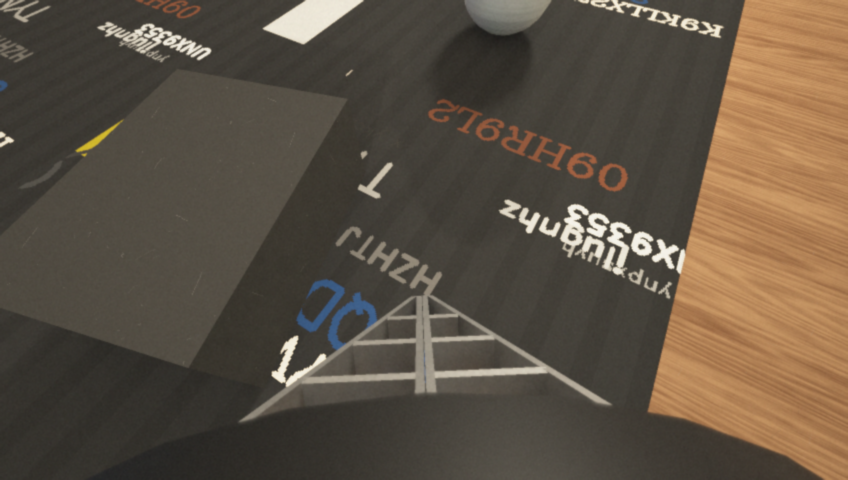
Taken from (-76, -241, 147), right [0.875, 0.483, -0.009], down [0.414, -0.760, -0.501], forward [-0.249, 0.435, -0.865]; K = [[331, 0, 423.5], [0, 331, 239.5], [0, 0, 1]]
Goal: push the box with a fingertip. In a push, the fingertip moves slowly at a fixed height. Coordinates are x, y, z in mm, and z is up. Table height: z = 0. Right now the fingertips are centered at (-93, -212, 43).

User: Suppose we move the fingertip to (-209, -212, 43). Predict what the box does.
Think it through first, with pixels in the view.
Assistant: The push goes from (422, 311) to (177, 179).
In the view, it goes mostly left.
The center of mass is at (216, 214). Projected to the push's height, it's at (192, 188).
The push's line passes through the center of mass.
Pushing left, through the center of mass, slides it with almost no turn.
Answer: It slides along with almost no turn.

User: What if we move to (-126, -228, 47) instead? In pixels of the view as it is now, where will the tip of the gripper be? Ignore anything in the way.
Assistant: (309, 300)
